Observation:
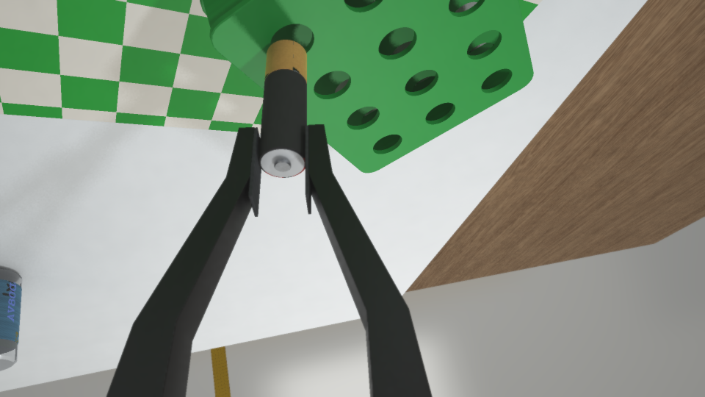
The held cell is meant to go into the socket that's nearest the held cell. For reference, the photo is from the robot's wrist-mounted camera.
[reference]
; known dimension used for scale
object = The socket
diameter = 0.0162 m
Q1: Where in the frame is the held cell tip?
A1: (287, 56)
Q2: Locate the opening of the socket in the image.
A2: (292, 42)
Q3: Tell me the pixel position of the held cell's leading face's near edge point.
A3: (281, 39)
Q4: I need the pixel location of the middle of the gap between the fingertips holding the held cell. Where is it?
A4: (283, 137)
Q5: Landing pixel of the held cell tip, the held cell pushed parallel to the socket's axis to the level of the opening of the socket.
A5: (284, 48)
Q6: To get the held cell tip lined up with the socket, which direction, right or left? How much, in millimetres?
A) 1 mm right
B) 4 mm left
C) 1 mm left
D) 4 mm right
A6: D
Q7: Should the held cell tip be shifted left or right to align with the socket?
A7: right
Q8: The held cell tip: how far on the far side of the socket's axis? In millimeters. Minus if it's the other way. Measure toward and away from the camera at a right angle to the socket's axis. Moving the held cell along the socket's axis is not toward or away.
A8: 1
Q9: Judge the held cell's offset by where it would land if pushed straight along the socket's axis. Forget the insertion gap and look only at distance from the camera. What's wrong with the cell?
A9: Too far from the camera.
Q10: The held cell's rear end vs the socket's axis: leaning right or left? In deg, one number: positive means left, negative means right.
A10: 14
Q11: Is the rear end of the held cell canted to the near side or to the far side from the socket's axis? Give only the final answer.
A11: near side
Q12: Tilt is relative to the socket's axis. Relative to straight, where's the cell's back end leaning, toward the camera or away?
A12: It's leaning toward the camera.
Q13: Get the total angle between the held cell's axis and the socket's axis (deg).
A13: 17°
